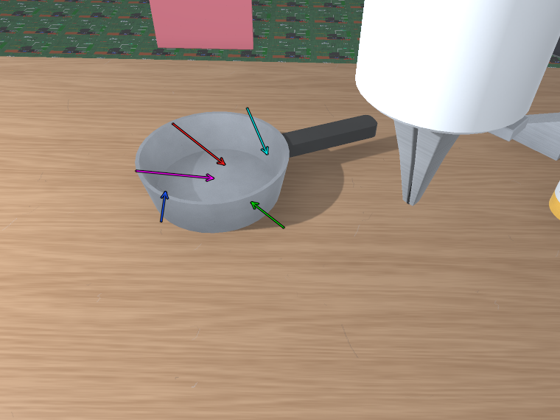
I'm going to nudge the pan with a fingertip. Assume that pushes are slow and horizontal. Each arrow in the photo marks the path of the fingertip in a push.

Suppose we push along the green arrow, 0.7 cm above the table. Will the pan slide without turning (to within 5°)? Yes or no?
Yes
